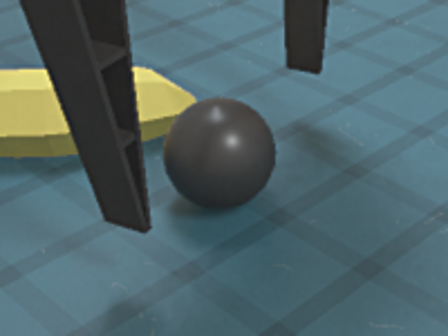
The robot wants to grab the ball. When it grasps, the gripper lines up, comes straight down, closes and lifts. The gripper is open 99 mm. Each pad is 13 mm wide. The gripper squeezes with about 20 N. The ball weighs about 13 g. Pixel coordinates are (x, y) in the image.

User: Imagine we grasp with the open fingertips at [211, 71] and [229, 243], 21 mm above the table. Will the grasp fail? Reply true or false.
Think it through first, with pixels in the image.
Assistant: Way in: clear.
The fingers overlap it by 14 mm from their tips.
Width at the pads: 32 mm
Once gripped, the pads press on it about 10° from head-on.
Weight: about 13 g
Center of mass: [219, 153], 0 mm horizontally from the middle of where it's gripped
The pads can hold that.
Answer: false
